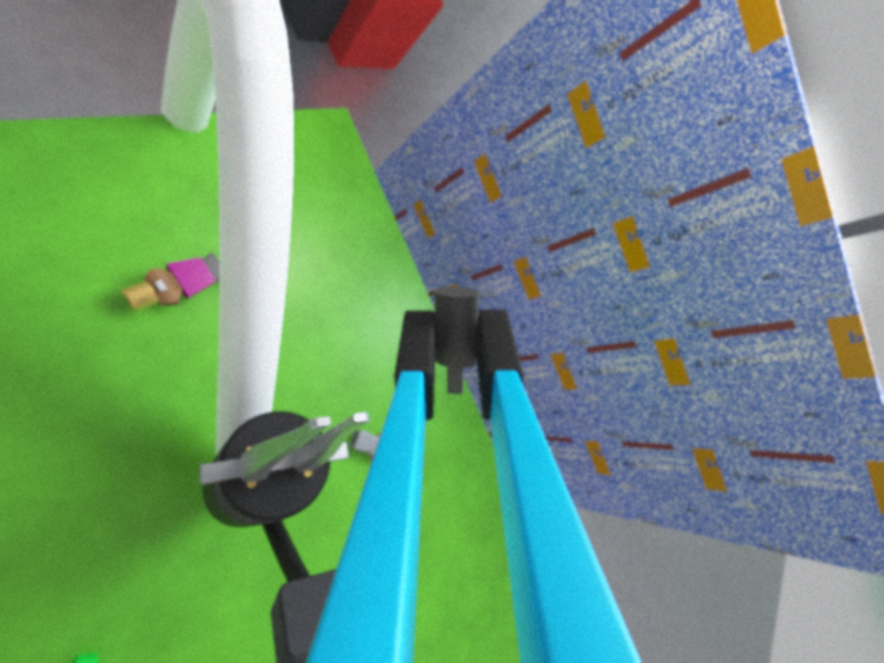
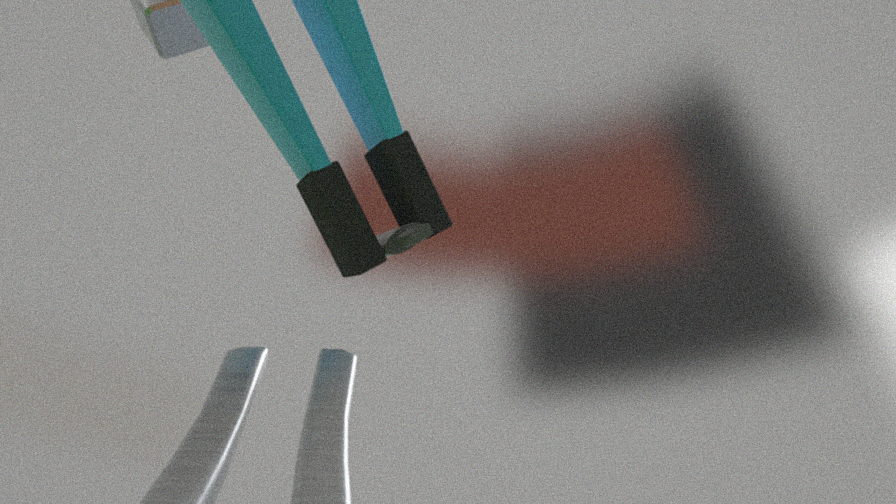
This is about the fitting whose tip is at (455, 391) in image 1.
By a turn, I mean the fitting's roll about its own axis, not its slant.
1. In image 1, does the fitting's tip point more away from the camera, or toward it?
Away
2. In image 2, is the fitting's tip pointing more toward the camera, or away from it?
Toward
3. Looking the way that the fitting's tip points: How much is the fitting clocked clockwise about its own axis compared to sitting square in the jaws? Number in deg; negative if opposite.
7
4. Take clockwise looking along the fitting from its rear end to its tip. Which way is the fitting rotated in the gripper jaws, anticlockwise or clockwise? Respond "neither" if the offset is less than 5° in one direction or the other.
Clockwise
